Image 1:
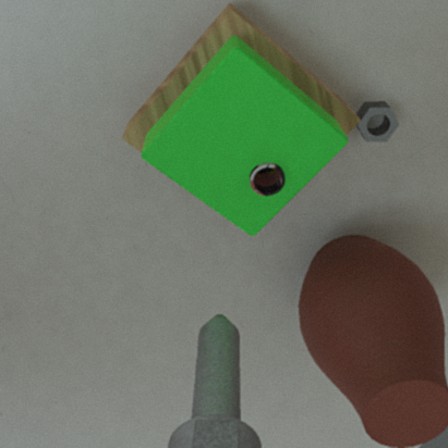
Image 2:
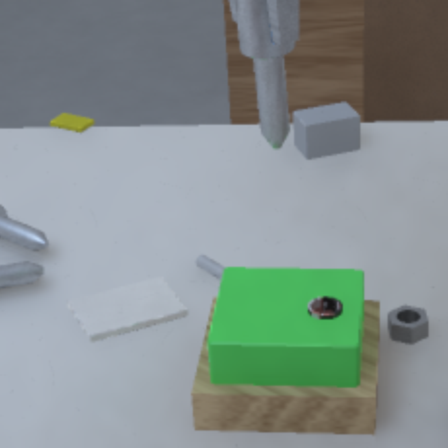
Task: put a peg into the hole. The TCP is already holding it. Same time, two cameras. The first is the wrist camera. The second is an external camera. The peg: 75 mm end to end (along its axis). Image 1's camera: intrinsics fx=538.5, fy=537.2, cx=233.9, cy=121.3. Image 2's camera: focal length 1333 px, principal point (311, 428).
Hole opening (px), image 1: (267, 180)
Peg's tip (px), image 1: (219, 318)
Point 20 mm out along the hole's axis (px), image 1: (272, 202)
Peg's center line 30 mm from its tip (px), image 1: (216, 400)
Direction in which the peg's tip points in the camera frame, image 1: [0.00, -0.35, 0.94]
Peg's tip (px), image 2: (277, 146)
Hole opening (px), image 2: (325, 305)
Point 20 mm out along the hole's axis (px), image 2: (324, 268)
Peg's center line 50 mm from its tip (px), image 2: (266, 31)
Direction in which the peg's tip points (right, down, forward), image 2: [0.07, 0.78, 0.62]
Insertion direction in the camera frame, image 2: [0.02, 0.79, 0.61]
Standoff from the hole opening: 88 mm
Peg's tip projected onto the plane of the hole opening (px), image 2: (283, 324)
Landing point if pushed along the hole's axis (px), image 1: (214, 183)
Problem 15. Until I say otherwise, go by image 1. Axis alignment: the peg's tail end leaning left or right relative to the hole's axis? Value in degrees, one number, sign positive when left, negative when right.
+3
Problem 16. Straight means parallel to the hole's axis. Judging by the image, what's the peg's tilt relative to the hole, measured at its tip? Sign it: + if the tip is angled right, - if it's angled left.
3°
